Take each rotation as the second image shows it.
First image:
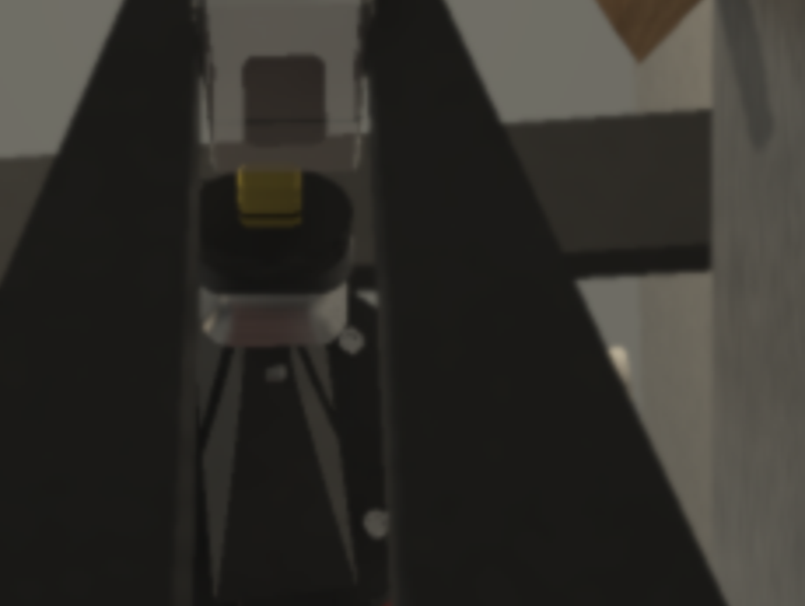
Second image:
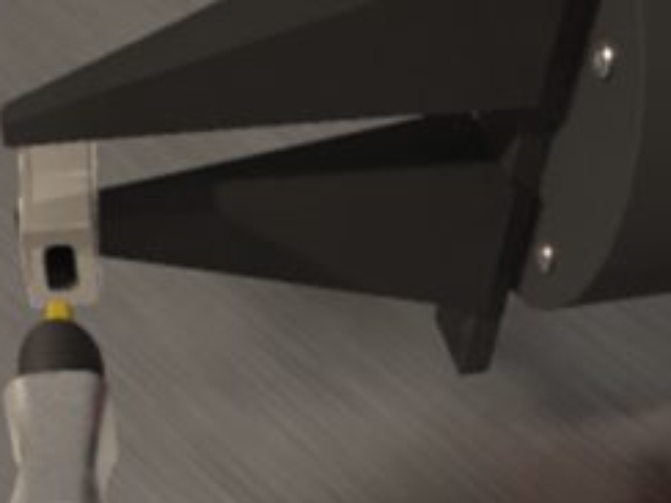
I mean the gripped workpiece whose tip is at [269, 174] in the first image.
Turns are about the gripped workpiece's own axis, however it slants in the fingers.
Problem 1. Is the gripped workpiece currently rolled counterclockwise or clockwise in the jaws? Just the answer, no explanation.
counterclockwise
